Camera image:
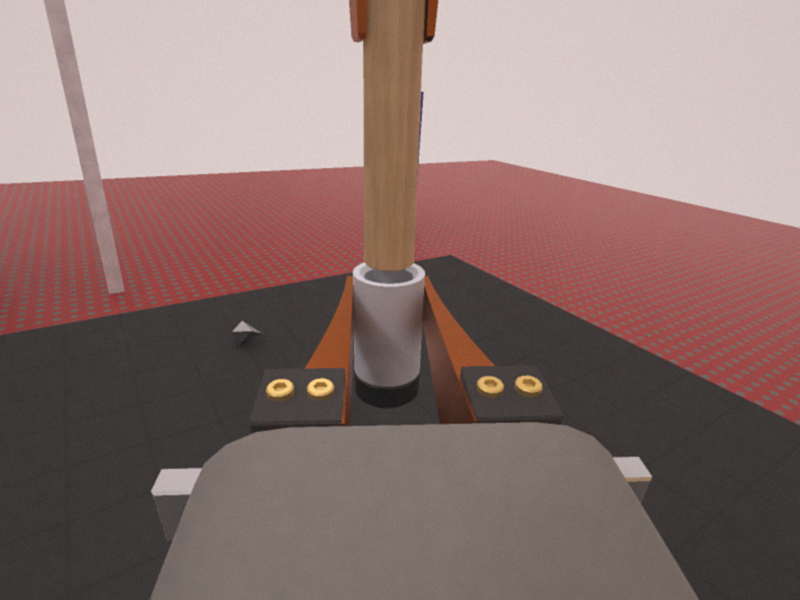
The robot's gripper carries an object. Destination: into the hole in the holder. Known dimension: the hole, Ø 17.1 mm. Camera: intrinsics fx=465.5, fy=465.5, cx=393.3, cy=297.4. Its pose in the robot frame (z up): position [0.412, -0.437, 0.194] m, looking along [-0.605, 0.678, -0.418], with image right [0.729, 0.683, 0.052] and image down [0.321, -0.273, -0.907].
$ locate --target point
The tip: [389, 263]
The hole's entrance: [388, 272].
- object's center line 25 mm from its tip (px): [390, 189]
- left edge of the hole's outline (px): [364, 271]
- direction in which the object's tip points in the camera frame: [-0.02, 0.90, 0.43]
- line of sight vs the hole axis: 67.9 degrees
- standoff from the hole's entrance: 3 mm
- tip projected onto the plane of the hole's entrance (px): [388, 272]
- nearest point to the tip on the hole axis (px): [389, 263]

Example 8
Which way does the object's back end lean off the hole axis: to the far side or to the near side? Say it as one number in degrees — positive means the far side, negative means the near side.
0.1

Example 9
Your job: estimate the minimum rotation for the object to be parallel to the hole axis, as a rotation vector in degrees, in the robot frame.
[0, 0, 0]

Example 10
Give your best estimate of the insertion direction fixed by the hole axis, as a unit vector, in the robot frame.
[0.02, 0.03, -1.00]

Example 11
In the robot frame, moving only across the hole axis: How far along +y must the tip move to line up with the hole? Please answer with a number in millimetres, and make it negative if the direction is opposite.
0

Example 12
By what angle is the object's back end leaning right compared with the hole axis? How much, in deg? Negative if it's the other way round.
0.0

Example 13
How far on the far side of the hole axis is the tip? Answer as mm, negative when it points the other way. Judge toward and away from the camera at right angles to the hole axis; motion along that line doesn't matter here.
0

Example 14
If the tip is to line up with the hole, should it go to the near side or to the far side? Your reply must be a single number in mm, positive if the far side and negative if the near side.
0
